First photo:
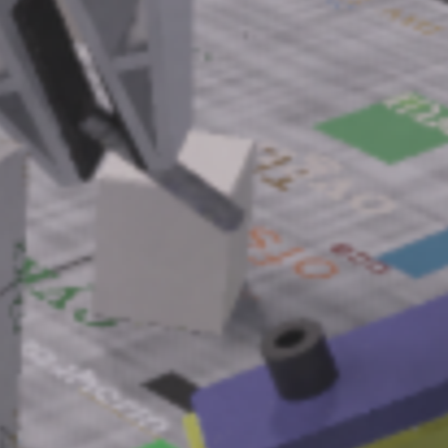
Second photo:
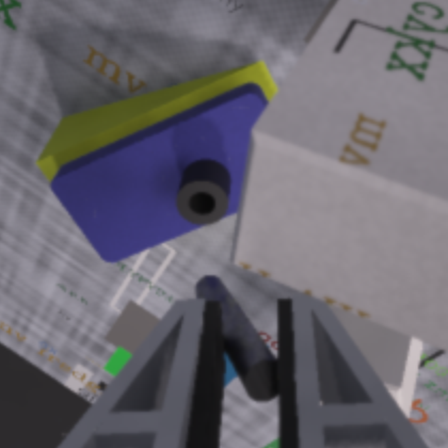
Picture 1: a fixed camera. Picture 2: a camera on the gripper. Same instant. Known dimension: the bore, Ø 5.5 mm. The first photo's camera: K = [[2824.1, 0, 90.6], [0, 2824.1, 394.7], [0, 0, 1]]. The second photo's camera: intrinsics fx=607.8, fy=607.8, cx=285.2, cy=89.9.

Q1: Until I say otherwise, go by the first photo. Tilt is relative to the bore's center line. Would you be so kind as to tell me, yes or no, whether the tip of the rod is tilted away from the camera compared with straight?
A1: Yes

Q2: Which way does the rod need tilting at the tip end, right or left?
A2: Left

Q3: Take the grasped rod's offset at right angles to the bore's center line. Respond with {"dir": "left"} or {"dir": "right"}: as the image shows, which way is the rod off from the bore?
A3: {"dir": "left"}

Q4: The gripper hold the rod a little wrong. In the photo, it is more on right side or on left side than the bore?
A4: Left side

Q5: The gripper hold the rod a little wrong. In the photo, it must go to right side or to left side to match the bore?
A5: Right side

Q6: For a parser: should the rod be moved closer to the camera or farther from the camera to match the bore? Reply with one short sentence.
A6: It should be moved closer to the camera.
